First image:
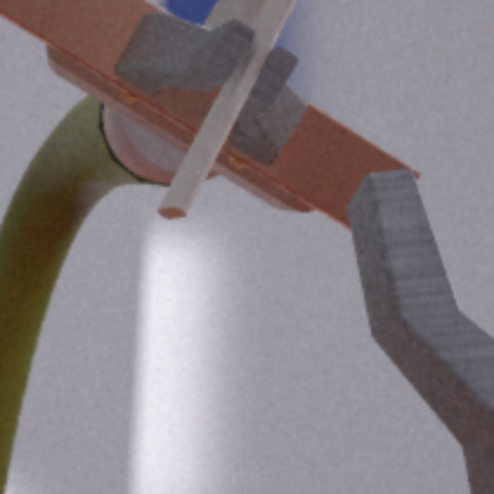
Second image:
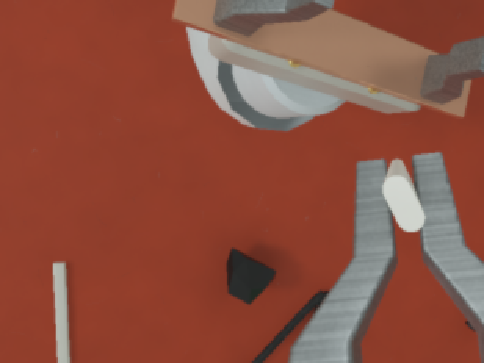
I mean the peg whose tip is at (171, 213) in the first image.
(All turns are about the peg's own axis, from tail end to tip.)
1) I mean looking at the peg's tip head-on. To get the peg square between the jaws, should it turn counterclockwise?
yes
